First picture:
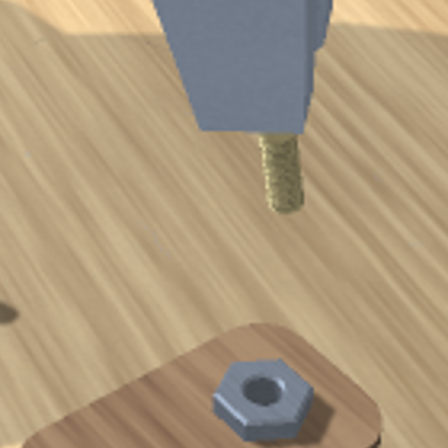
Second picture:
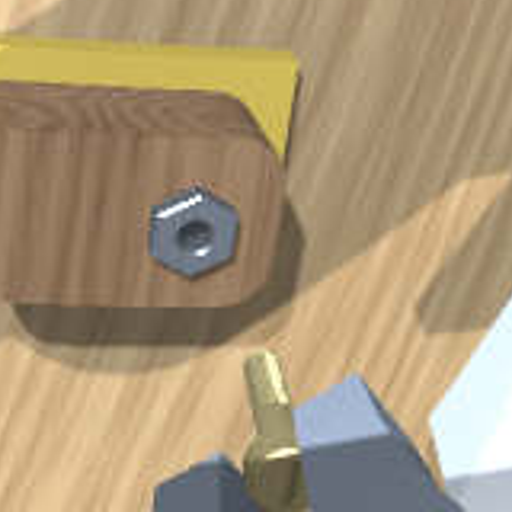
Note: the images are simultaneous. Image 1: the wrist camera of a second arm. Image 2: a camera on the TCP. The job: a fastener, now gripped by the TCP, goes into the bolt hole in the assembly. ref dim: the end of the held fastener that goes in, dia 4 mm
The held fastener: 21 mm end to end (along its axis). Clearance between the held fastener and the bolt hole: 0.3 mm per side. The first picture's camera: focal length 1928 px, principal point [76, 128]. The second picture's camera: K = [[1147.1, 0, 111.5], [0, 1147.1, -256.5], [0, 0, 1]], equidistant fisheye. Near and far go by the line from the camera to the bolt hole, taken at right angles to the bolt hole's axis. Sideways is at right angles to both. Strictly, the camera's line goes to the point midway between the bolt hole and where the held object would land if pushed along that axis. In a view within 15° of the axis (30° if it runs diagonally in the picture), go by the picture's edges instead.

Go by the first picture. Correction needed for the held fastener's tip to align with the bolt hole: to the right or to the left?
left

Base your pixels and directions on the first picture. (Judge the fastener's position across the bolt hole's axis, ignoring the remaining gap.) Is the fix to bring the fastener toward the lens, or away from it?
Toward the lens, 1 mm.

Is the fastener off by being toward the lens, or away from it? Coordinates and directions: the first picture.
Away from the lens, 1 mm.

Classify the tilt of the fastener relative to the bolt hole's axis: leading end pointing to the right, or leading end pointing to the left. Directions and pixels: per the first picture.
right

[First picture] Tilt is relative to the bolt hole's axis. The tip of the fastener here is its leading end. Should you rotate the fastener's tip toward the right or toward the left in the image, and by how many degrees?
Toward the left, 8.6°

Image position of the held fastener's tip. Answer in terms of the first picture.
[286, 203]

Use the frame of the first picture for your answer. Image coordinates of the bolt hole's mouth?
[263, 389]

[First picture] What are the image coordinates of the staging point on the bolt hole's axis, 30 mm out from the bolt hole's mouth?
[278, 193]

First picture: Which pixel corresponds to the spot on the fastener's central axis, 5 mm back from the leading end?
[282, 168]

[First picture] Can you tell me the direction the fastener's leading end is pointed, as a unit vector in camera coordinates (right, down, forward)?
[0.16, 0.76, 0.63]

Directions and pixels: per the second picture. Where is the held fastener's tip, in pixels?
[261, 364]

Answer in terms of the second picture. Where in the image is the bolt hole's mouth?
[195, 238]

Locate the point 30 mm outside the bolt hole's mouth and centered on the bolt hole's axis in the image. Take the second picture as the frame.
[254, 375]

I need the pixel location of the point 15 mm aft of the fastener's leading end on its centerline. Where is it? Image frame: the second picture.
[281, 444]

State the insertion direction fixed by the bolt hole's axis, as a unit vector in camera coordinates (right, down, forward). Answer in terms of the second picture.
[-0.13, -0.08, 0.99]

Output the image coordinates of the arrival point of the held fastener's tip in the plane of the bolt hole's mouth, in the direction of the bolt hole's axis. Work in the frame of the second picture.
[205, 238]

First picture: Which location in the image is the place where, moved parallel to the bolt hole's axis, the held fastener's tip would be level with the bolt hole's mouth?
[272, 384]

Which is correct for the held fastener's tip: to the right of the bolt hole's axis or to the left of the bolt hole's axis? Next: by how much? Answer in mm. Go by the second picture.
1 mm right

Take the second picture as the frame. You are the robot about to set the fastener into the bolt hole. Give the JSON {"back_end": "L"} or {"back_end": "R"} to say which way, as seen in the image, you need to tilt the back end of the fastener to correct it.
{"back_end": "R"}
